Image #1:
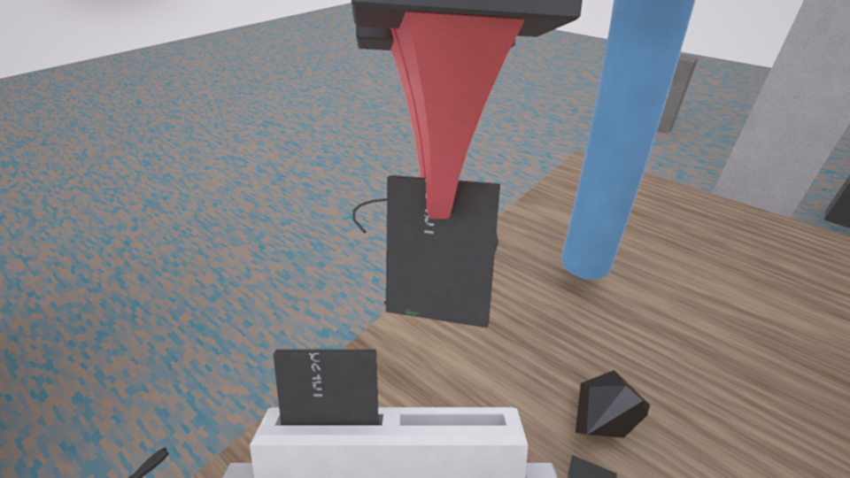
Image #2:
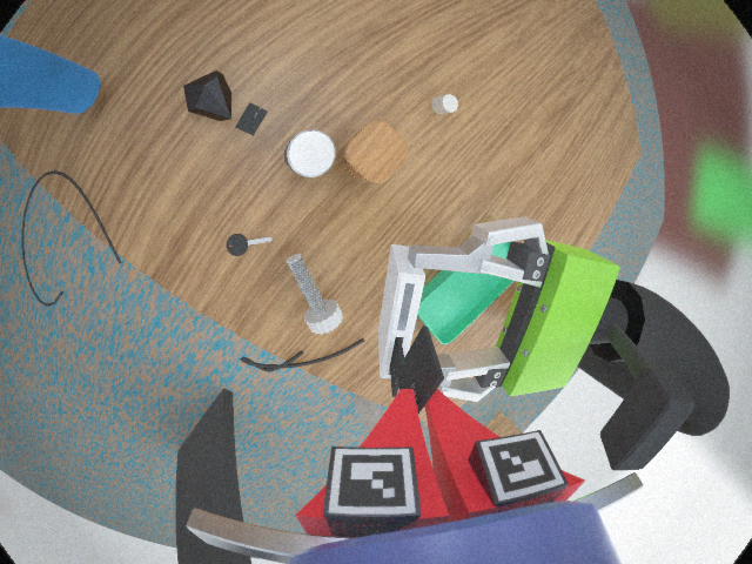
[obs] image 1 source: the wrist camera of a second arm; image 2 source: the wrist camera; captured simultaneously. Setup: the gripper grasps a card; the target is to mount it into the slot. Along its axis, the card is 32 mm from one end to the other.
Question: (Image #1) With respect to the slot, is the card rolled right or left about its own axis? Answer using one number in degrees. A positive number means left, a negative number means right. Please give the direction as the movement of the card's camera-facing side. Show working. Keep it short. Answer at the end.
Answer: Across its leading end, its midline runs from (387, 310) to (488, 326)
Matched to the slot, that would run from (383, 316) to (488, 320)
So it's rolled about 16° left
=> +16

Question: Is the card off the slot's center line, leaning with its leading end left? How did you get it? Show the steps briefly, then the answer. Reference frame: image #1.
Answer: Leading end at (436, 318)
20 mm back along its center line: (440, 234)
If it were straight, that would be at (436, 234)
The difference has a component of 3.2 px right
At about 4.61 px/mm, that's 3.2 / 4.61 = 0.7 mm
Its back end leans asin(0.7 / 20) = 2° that way, so its leading end points left
=> Yes

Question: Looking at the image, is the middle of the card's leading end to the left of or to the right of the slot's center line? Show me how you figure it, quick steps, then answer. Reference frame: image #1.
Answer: Leading end at (436, 318), slot at (452, 419)
Gap along the axis ≈ 28.0 mm
Pushed straight in, it lands at (435, 420)
Its miss has a component of 17.0 px left
Scale that way ≈ 4.03 px/mm
Offset = 17.0 / 4.03 = 4.2 mm
=> Left

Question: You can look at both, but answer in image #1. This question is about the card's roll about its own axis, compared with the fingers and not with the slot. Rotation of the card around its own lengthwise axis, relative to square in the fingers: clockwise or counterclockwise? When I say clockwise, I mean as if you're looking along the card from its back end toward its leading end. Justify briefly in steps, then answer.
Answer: Across its leading end, its midline runs from (387, 310) to (488, 326)
Square in the fingers, that would run from (383, 319) to (487, 317)
So it's rolled about 23° clockwise
=> Clockwise
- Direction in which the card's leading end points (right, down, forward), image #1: [-0.04, 0.96, 0.27]
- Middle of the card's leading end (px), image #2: (411, 349)
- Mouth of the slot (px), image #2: (405, 308)
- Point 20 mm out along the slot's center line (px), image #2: (410, 330)
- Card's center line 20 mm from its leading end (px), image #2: (418, 380)
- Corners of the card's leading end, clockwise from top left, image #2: (422, 324), (427, 326), (401, 370), (397, 369)
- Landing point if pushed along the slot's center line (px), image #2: (404, 315)

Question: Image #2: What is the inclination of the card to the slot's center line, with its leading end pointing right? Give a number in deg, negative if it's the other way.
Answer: 0
